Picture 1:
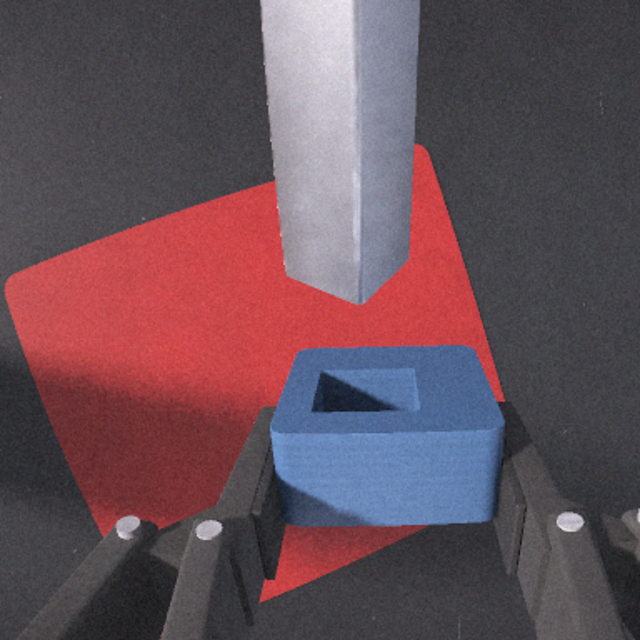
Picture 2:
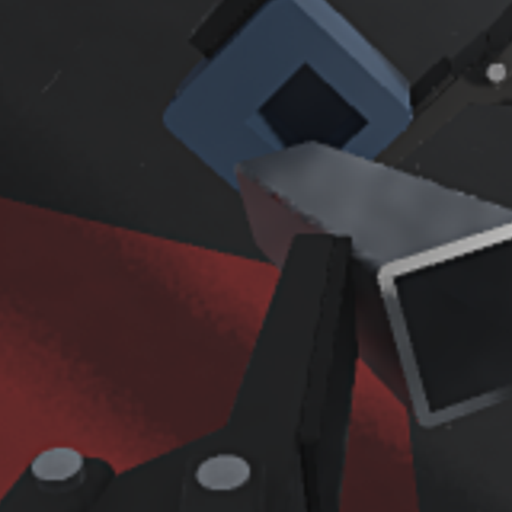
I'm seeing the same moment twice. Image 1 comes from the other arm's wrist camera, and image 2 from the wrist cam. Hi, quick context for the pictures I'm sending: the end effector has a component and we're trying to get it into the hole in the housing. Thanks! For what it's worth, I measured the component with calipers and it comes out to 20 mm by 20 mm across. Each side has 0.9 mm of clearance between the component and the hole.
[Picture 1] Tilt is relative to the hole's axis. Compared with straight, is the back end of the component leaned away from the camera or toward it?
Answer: Toward the camera
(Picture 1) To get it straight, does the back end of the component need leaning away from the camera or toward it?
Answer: Away from the camera
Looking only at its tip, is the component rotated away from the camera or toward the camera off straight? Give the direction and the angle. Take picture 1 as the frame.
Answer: Away from the camera, 24°
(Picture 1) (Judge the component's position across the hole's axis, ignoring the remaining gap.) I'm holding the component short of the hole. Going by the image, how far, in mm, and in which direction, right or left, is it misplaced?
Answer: 3 mm, left
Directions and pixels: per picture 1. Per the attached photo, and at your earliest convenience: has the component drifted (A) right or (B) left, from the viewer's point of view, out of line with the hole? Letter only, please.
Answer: B
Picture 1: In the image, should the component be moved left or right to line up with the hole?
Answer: Right
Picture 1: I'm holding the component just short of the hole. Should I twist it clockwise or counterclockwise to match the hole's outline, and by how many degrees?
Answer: Counterclockwise, 32 degrees.
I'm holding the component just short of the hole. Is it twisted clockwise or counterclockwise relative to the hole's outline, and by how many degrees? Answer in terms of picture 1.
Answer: Clockwise, 32 degrees.
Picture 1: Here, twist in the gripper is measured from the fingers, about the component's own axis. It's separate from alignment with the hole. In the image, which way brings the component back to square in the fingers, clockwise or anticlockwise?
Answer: clockwise
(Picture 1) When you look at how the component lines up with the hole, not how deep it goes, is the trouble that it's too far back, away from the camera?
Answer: Yes
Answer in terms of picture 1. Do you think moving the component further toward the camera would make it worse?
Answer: No
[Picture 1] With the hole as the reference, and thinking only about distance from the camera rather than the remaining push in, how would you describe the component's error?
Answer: Further from the camera than the target
